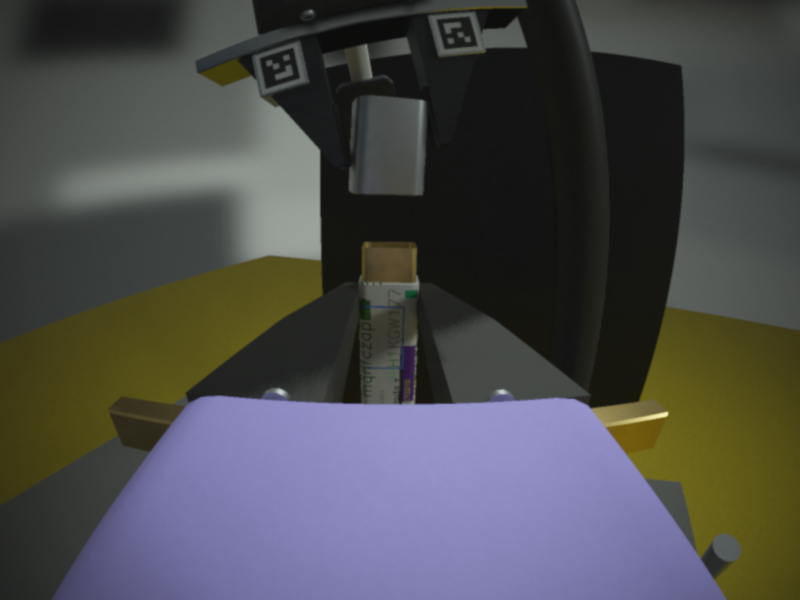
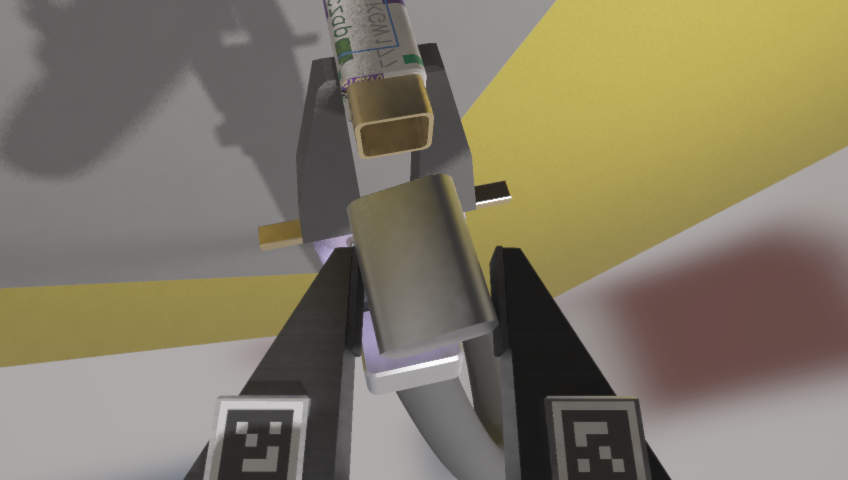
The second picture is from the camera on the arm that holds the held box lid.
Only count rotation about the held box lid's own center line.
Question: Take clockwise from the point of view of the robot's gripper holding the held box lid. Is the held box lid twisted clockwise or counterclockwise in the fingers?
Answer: Counterclockwise
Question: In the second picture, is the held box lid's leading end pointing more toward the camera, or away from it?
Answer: Away
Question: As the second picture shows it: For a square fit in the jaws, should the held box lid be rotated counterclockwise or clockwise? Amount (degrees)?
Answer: Clockwise, 9.3 degrees
